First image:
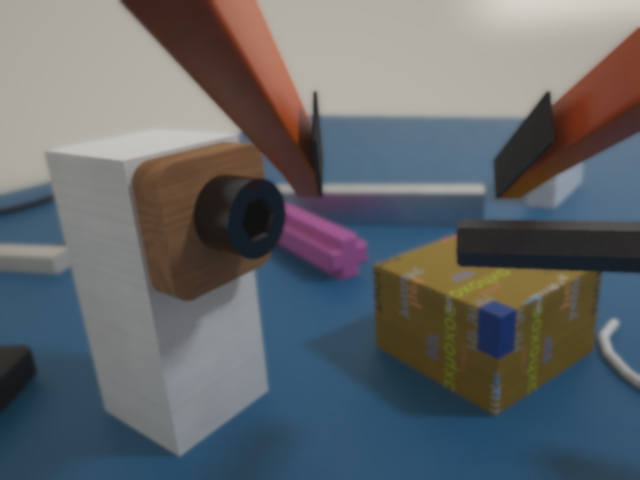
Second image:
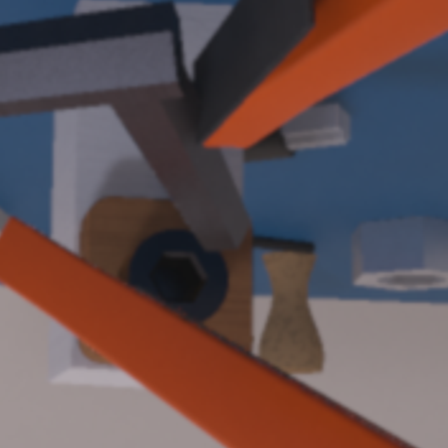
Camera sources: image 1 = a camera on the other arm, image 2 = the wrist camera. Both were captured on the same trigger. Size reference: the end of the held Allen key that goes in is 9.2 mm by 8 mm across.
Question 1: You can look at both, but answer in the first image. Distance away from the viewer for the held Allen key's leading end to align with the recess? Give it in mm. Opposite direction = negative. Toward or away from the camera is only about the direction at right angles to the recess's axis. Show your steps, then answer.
The first image: tip at (457, 242), recess at (258, 219)
The second image: tip at (220, 225), recess at (178, 277)
Let g be the gap along the axis, d the offset away from the first image's camera, and s the offset downward in the first image
s ≈ -2.6 mm
In the first image it looks 38.2 mm out along the axis: 0.73 g + 0.69 d + 0.01 s = 38.2
In the second image it looks -2.7 mm across the axis (down is positive): -0.87 d - 0.48 s = -2.7
Solving: g = 48.1 mm, d = 4.5 mm
Final answer: -4.5

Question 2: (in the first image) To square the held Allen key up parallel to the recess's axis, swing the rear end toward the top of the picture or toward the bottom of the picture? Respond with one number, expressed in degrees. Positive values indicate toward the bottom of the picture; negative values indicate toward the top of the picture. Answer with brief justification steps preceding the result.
Tip at (457, 242)
30 mm back along its center line: (631, 247)
If it were straight, that would be at (632, 273)
The difference has a component of 27.5 px toward the top of the picture
At about 5.93 px/mm, that's 27.5 / 5.93 = 4.6 mm
Its rear end leans asin(4.6 / 30) = 9° that way, so its tip points toward the bottom of the picture
Final answer: 9

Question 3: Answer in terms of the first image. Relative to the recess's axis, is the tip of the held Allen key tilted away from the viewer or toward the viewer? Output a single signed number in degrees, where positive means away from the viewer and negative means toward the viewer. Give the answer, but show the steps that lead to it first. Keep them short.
If it were straight, the held Allen key would be seen about 67° from end-on
It's seen about 87° from end-on
Its rear end leans 87 - 67 = 20° away from the viewer, so its tip points toward the viewer
Final answer: -20

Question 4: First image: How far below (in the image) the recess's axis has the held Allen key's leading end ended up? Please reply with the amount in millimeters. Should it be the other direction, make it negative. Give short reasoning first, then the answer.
Tip at (457, 242), recess at (258, 219)
Gap along the axis ≈ 48.3 mm
Pushed straight in, it lands at (273, 210)
Its miss has a component of 10.9 px toward the top of the picture
Scale that way ≈ 4.13 px/mm
Offset = 10.9 / 4.13 = 2.6 mm
Final answer: -2.6

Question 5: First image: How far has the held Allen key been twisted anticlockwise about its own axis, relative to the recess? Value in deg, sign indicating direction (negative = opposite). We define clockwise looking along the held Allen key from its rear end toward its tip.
3

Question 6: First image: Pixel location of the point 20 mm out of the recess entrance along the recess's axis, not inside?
(324, 231)

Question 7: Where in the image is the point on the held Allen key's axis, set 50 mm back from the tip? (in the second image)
(172, 135)

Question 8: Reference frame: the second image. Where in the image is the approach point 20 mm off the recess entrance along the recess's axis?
(206, 258)

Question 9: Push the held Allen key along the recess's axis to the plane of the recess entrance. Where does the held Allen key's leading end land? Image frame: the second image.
(151, 278)

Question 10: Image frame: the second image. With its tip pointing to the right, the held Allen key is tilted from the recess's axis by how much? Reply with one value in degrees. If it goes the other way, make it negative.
22
